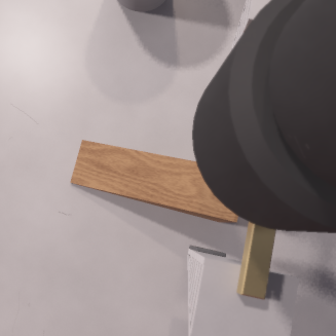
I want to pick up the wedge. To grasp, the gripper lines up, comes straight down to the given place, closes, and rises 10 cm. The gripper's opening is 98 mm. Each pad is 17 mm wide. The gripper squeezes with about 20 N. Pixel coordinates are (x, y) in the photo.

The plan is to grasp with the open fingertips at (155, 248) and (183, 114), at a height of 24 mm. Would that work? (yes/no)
yes
